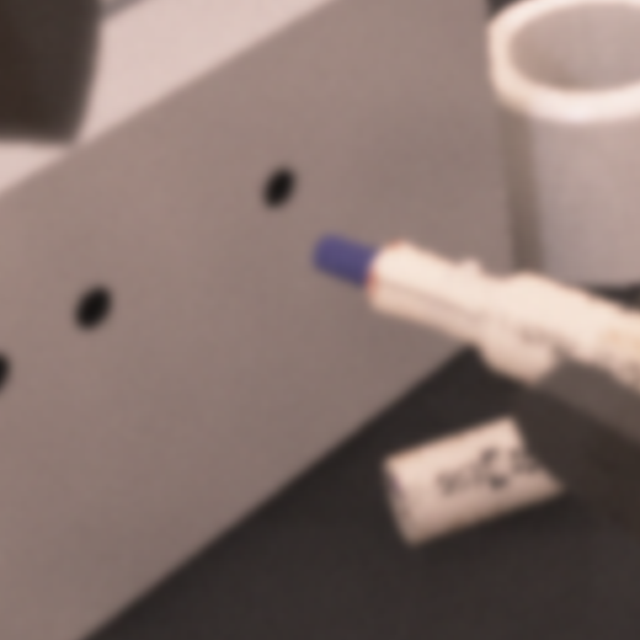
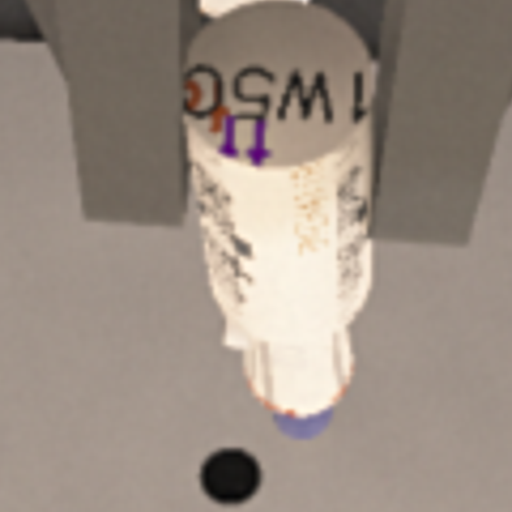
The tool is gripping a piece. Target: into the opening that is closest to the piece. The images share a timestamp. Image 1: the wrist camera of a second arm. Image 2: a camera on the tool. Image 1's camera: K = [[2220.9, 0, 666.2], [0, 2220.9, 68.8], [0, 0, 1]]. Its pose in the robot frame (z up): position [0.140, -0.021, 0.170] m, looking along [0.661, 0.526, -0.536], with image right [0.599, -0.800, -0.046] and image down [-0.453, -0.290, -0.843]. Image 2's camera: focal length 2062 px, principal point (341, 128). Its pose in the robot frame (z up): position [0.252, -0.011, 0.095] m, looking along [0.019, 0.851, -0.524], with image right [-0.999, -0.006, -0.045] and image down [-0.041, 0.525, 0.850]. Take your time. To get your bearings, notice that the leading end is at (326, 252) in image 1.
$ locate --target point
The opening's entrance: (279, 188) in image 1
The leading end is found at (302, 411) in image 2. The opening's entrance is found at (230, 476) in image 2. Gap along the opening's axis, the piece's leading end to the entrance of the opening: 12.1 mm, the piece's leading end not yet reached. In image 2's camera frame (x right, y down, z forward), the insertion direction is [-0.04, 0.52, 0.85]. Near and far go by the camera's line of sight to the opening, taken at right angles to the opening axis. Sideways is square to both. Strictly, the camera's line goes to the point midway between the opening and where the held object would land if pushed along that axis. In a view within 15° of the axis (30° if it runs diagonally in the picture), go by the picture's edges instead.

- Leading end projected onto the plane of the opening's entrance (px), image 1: (243, 211)
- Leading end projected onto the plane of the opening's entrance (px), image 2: (298, 480)
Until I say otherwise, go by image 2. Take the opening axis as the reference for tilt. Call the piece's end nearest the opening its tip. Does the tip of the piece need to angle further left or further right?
Further left
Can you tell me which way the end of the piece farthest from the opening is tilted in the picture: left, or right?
Left
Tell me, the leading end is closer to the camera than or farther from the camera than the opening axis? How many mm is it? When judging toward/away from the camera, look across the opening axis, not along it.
0 mm
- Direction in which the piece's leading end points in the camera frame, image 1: [-0.80, -0.22, 0.56]
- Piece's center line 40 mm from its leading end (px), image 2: (281, 144)
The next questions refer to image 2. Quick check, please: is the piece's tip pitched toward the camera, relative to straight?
No
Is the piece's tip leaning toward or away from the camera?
It's leaning away from the camera.
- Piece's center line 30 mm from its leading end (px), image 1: (562, 339)
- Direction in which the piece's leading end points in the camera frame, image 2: [0.01, 0.46, 0.89]
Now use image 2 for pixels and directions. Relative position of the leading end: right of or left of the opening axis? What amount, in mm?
Right, 5 mm
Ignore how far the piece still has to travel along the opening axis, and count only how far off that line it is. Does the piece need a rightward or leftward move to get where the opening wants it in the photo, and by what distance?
Leftward, 5 mm
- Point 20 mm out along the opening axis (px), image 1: (418, 256)
